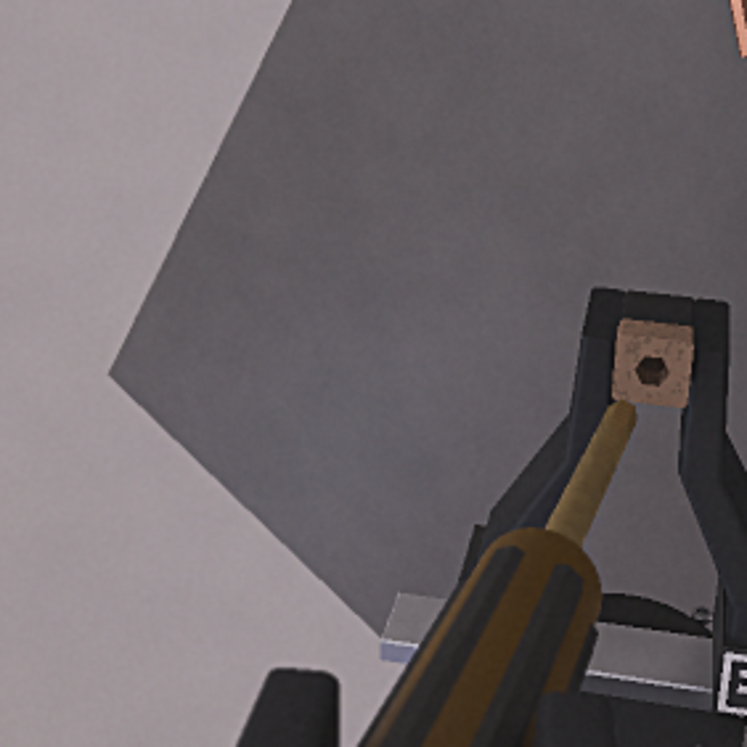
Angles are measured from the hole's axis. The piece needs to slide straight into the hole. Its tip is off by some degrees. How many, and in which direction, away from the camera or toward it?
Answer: 5 degrees, away from the camera.
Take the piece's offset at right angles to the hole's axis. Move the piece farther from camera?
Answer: No
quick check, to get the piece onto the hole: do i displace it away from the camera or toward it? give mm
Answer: toward the camera, 6 mm
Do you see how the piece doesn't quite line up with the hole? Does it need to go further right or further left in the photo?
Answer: It needs to go further right.
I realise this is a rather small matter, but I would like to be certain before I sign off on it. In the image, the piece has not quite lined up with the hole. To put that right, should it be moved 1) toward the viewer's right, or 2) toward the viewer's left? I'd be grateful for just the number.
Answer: 1
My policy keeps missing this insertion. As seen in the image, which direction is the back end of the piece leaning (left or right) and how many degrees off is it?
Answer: Left, 6 degrees
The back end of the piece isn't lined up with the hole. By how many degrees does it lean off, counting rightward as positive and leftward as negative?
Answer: -6°
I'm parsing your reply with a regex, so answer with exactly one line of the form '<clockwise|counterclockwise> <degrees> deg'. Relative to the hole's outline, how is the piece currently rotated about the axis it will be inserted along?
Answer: clockwise 17 deg
